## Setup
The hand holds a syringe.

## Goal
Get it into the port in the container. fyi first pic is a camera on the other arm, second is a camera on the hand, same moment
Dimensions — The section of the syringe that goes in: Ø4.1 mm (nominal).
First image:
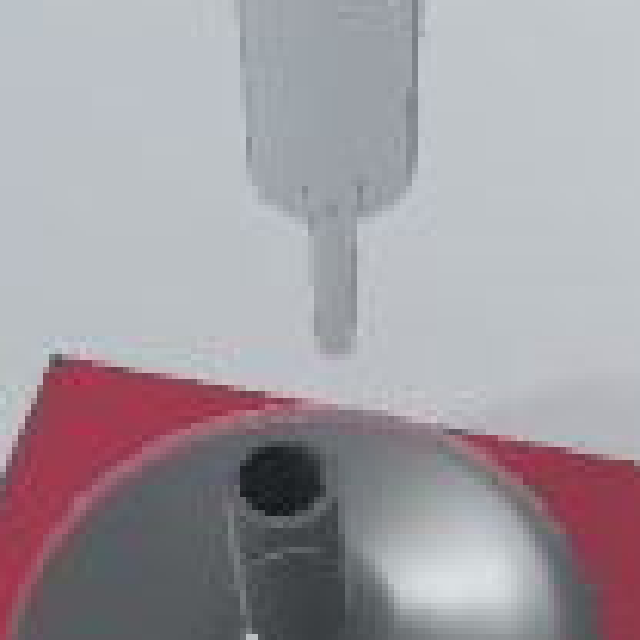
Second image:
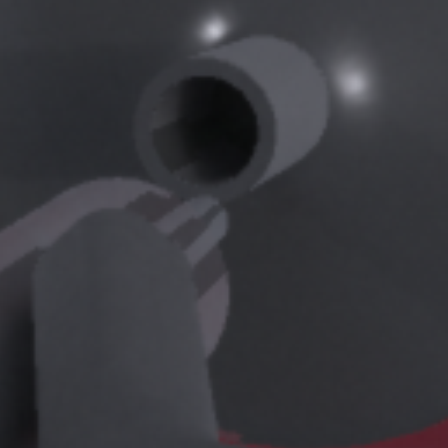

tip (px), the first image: [335, 341]
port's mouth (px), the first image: [282, 479]
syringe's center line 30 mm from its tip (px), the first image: [330, 88]
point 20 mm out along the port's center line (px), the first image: [266, 340]
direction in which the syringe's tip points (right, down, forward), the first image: [0.01, 0.58, 0.81]
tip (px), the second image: [203, 220]
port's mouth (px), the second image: [204, 130]
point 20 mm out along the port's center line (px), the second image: [134, 163]
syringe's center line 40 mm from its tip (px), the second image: [37, 355]
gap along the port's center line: 18 mm
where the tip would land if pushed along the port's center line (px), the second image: [261, 185]
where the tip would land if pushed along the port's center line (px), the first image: [344, 467]

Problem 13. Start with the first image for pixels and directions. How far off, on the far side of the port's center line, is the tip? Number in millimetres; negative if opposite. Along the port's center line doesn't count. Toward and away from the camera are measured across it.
1

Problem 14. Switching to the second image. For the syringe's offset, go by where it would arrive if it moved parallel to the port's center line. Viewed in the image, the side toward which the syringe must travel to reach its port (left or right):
Left

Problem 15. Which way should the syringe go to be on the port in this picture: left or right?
left

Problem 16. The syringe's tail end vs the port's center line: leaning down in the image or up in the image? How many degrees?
down, 2 degrees
